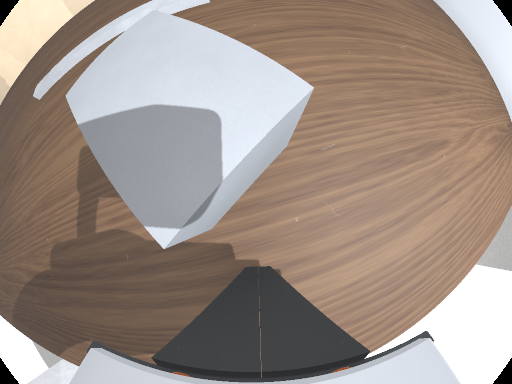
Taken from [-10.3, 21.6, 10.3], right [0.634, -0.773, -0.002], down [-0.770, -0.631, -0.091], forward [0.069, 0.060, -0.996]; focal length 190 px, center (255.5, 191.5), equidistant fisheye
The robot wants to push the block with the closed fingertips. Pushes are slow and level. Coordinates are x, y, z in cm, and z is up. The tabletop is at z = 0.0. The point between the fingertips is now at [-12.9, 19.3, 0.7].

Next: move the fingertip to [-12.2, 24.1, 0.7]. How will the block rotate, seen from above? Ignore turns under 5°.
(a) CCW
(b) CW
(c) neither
b

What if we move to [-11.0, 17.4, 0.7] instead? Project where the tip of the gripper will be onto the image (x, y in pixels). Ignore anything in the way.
[309, 266]
